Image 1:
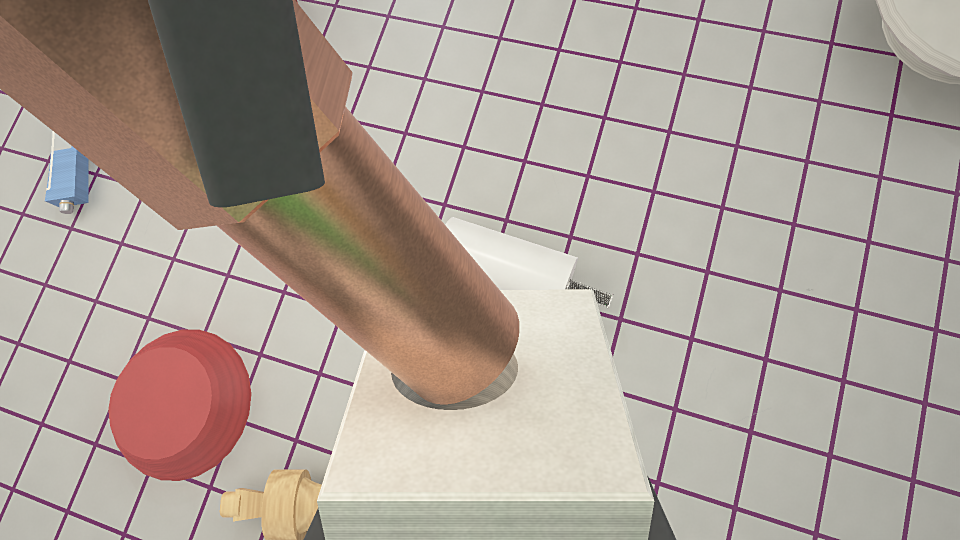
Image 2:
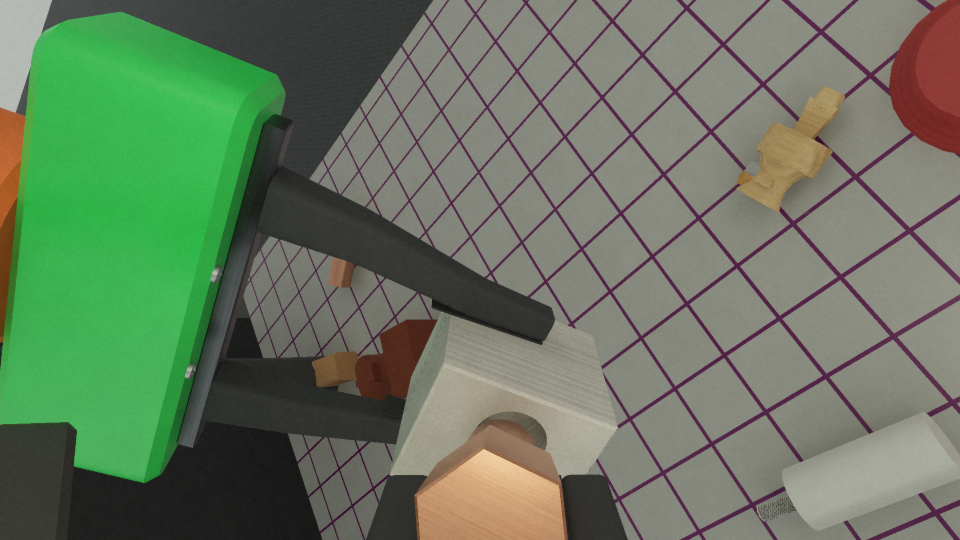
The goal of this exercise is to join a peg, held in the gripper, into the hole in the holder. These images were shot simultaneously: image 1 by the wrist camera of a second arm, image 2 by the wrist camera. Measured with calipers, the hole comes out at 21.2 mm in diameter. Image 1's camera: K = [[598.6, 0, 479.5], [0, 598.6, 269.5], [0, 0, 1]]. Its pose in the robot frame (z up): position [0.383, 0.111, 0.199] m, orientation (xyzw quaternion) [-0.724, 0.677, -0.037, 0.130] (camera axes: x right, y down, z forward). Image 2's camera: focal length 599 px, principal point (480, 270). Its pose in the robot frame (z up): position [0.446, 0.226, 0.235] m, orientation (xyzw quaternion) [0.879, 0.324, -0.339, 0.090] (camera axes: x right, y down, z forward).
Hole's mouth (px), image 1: (454, 366)
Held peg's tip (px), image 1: (462, 346)
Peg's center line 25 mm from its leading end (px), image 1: (364, 247)
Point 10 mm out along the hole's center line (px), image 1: (452, 316)
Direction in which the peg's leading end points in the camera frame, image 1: [0.51, 0.61, 0.60]
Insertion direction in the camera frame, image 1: [0.02, 0.88, 0.48]
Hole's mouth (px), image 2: (509, 441)
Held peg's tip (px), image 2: (500, 457)
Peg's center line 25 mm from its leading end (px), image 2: (498, 475)
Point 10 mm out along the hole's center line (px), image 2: (510, 467)
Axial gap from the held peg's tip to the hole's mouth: 0.0057 m
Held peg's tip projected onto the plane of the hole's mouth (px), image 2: (500, 443)
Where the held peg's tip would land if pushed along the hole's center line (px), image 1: (464, 374)
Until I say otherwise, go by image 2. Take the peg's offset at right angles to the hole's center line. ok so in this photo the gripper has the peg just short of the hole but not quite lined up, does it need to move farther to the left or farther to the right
farther to the right
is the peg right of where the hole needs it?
no
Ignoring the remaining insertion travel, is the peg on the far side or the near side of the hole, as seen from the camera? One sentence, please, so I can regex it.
It is on the far side.
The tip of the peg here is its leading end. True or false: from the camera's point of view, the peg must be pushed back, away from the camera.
False
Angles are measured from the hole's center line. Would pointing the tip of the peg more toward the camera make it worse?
No
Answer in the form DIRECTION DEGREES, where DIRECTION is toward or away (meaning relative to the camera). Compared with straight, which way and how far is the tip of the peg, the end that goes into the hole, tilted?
away 33
